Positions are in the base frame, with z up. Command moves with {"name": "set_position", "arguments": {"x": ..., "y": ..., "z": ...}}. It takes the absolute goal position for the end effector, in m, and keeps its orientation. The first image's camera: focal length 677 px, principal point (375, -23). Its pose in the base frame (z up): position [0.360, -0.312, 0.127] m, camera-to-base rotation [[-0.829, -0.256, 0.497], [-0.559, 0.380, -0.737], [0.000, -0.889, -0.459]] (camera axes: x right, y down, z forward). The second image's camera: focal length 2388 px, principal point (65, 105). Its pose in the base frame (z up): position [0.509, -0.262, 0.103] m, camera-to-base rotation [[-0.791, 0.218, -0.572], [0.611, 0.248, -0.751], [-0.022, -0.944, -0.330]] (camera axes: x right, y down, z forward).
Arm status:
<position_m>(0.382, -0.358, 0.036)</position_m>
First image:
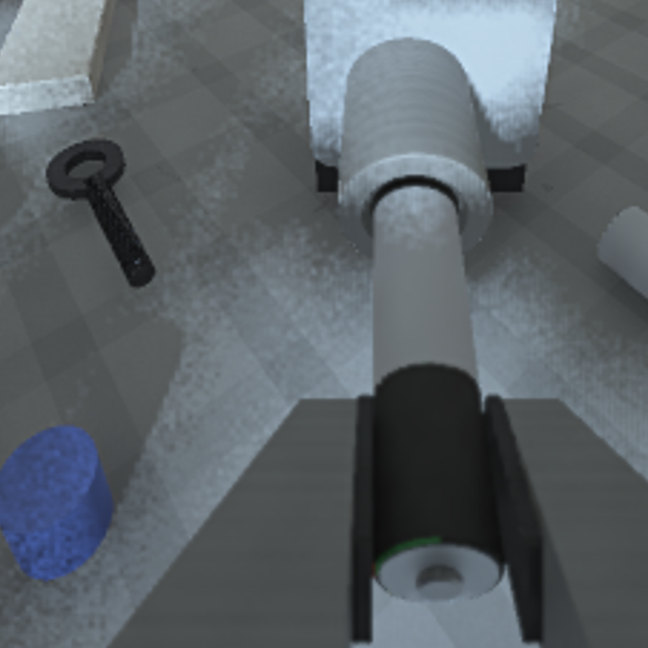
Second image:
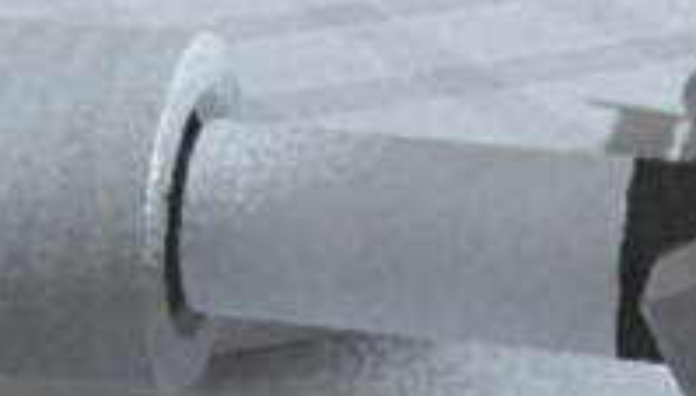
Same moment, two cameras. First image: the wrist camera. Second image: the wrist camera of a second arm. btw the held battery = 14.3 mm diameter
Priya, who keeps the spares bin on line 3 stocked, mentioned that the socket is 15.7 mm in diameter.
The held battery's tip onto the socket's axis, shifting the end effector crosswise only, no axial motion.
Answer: {"name": "set_position", "arguments": {"x": 0.382, "y": -0.358, "z": 0.036}}

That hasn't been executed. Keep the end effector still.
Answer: {"name": "set_position", "arguments": {"x": 0.382, "y": -0.358, "z": 0.036}}
